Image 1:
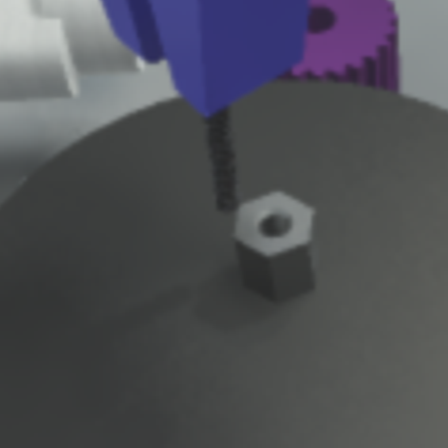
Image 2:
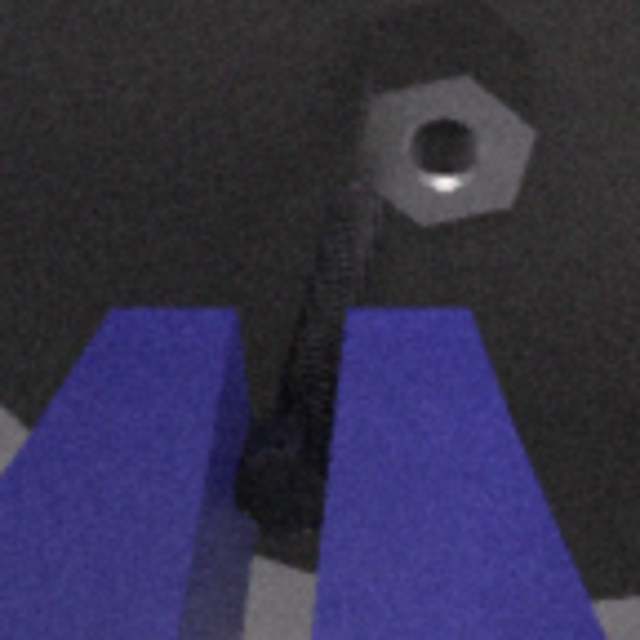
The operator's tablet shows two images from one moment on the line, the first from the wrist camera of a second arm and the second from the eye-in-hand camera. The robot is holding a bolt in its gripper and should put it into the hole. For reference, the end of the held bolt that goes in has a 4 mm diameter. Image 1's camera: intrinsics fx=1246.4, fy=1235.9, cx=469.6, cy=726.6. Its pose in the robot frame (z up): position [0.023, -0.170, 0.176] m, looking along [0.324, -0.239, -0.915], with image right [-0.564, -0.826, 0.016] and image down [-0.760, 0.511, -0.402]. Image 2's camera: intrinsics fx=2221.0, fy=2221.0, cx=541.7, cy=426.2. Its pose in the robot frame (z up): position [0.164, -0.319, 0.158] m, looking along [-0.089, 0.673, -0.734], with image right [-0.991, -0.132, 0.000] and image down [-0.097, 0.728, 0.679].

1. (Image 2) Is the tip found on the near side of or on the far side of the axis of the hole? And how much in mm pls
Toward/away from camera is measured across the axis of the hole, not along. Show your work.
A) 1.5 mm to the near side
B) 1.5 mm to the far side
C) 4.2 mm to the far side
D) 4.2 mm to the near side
Image 2: tip at [356, 206], hole at [444, 152]
Image 1: tip at [228, 205], hole at [273, 223]
Let g be the gap along the axis, d the offset away from image 2's camera, and s the offset to the right in image 2
s ≈ -5.7 mm
In image 2 it looks 4.0 mm out along the axis: 0.58 g + 0.81 d + 0.03 s = 4.0
In image 1 it looks 3.3 mm out along the axis: 0.72 g - 0.29 d - 0.63 s = 3.3
Solving: g = 1.3 mm, d = 4.2 mm
Answer: C

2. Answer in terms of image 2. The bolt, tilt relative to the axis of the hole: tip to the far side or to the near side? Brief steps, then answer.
Tip at [356, 206]
30 mm back along its center line: [291, 474]
If it were straight, that would be at [324, 515]
The difference has a component of 35.0 px to the near side
At about 12.14 px/mm, that's 35.0 / 12.14 = 2.9 mm
Its tail end leans asin(2.9 / 30) = 6° that way, so its tip points to the far side
Answer: Far side

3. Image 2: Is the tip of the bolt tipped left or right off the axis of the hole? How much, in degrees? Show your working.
Tip at [356, 206]
30 mm back along its center line: [291, 474]
If it were straight, that would be at [324, 515]
The difference has a component of 35.8 px left
At about 17.17 px/mm, that's 35.8 / 17.17 = 2.1 mm
Its tail end leans asin(2.1 / 30) = 4° that way, so its tip points right
Answer: 4 degrees right
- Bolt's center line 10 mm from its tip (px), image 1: [220, 145]
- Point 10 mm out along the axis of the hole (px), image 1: [264, 170]
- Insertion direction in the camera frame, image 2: [0.00, -0.68, 0.73]
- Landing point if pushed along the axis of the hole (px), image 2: [357, 194]
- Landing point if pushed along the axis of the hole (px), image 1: [230, 212]
